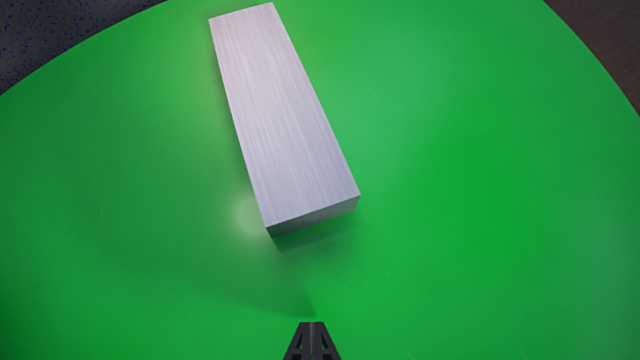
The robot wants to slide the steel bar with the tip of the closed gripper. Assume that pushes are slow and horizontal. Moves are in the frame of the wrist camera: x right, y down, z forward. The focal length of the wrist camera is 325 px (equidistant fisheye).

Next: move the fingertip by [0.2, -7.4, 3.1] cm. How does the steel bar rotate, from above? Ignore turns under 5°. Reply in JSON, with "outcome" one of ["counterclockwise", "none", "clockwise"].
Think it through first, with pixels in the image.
The push goes from [311, 325] to [317, 162].
In the image, it goes mostly up.
The center of mass is at [269, 98]. Projected to the push's height, it's at [271, 105].
The push's line passes right of the center of mass.
Pushing up, right of the center of mass, turns it counterclockwise.
Answer: {"outcome": "counterclockwise"}

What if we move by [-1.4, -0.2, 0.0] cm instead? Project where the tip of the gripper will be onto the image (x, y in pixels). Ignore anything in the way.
[280, 321]

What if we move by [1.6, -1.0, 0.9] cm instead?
[346, 296]
